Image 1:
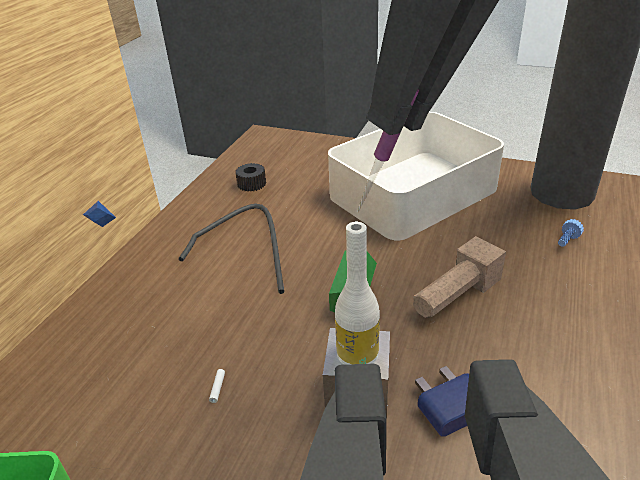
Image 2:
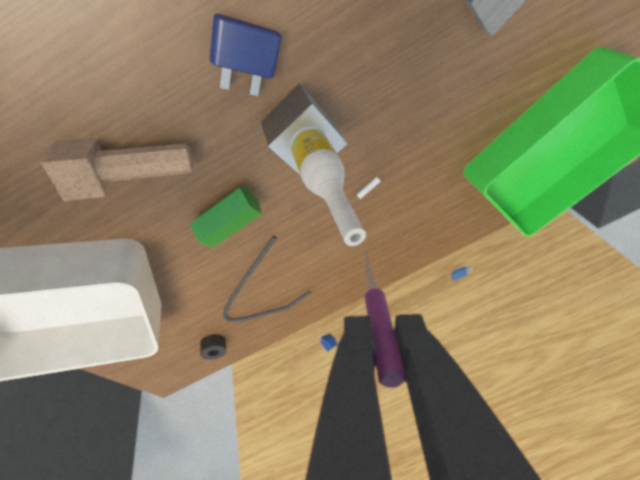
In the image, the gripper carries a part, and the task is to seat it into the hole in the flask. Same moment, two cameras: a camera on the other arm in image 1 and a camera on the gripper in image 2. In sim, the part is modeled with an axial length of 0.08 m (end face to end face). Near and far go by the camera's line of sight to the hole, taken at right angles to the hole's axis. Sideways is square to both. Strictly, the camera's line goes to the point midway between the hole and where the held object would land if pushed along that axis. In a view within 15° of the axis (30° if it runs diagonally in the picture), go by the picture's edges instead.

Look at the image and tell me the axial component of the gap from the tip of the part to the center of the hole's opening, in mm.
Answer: 12 mm
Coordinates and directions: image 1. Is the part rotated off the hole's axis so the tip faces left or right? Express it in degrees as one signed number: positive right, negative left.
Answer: -20
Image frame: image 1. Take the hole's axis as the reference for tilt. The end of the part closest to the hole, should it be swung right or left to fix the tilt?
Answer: It should be swung right.
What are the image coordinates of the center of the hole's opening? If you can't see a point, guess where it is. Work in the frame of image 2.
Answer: [355, 237]
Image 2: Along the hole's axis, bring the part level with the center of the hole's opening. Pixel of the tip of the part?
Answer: [357, 234]
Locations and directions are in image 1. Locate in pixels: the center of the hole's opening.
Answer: [356, 227]
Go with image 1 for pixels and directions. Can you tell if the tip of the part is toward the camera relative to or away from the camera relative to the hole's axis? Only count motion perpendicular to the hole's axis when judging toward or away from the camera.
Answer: toward
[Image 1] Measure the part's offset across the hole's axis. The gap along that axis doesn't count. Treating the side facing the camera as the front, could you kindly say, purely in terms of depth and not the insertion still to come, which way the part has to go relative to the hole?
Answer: Toward the back
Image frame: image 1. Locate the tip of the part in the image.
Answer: [357, 211]
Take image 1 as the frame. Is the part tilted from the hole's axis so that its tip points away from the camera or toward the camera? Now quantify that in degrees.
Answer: toward, 1 degree
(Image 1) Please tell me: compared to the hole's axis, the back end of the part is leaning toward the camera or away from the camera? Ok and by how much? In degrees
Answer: away, 1 degree
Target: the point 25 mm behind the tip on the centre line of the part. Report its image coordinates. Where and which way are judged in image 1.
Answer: [372, 176]
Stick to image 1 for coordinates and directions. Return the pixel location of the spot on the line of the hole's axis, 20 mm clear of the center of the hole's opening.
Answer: [355, 199]
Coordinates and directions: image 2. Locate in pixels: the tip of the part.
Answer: [364, 250]
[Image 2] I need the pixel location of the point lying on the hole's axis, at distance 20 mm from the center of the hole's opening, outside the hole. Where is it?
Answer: [368, 263]
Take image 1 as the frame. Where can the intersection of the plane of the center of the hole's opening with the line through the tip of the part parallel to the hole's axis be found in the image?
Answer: [357, 229]
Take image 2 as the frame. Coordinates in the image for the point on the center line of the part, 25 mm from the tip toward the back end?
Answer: [370, 278]
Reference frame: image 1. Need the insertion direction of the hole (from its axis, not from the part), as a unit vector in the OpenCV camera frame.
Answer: [0.05, 0.80, 0.59]
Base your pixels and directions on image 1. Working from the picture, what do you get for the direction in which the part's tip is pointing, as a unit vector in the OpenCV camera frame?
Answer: [-0.30, 0.77, 0.56]
